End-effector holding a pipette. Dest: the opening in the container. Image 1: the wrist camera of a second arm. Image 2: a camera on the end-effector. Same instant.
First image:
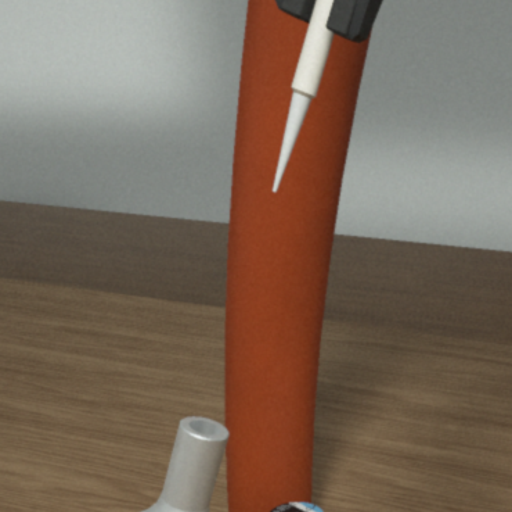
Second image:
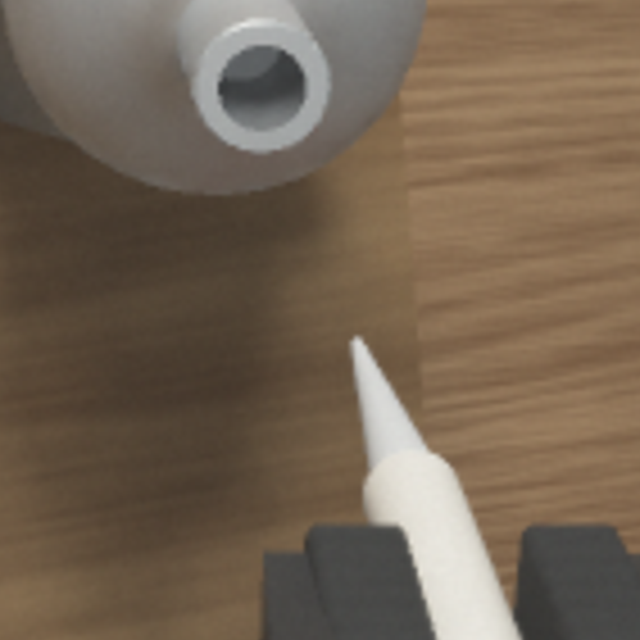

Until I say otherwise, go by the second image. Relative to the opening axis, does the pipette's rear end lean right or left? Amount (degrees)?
0°
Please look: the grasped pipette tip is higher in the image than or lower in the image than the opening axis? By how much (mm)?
lower, 3.5 mm
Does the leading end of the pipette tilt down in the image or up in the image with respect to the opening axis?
up
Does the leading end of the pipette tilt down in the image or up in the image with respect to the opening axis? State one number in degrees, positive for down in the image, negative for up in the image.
-3
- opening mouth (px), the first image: (204, 427)
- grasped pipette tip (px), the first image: (274, 191)
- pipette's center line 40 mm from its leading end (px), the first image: (319, 38)
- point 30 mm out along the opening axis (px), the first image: (228, 339)
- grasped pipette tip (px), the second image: (356, 344)
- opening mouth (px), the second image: (262, 88)
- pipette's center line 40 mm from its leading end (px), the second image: (444, 589)
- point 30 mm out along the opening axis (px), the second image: (294, 157)
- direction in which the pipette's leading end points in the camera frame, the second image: [-0.03, -0.50, 0.86]
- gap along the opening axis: 74.4 mm
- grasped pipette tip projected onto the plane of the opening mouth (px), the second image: (261, 118)
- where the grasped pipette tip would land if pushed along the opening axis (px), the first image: (211, 425)
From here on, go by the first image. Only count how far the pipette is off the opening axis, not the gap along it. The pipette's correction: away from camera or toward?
Toward the camera.
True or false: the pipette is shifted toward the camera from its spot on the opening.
False
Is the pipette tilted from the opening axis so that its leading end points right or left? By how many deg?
left, 1°
